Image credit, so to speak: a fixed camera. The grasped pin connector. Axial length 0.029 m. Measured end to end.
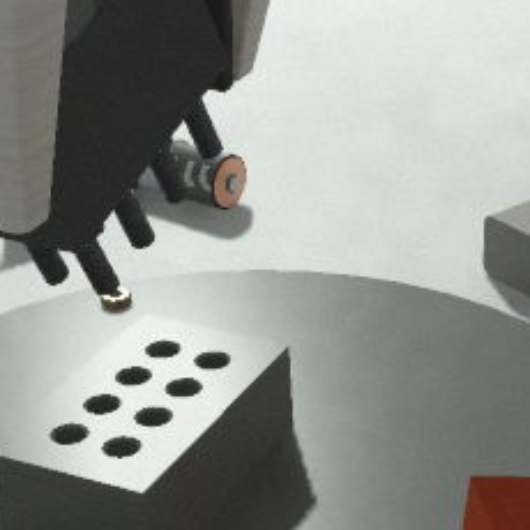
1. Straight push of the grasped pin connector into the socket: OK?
No. Tilt the grasped pin connector's upper end 17° right and 13° farther from the camera, pivoting on its lower end. Twist it 7° counterclockwise, as seen from its upper end. Move the grasped pin connector 1.7 mm left and 4.0 mm farther from the camera. Then push it straight in.
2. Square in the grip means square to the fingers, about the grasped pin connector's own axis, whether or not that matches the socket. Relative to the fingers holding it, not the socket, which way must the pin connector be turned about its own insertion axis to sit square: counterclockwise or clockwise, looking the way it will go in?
Counterclockwise
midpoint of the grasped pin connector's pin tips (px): (135, 212)
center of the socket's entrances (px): (143, 396)
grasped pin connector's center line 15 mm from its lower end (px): (86, 116)
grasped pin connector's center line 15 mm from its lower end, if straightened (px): (122, 94)
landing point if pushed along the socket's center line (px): (157, 410)
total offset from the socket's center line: 4.4 mm
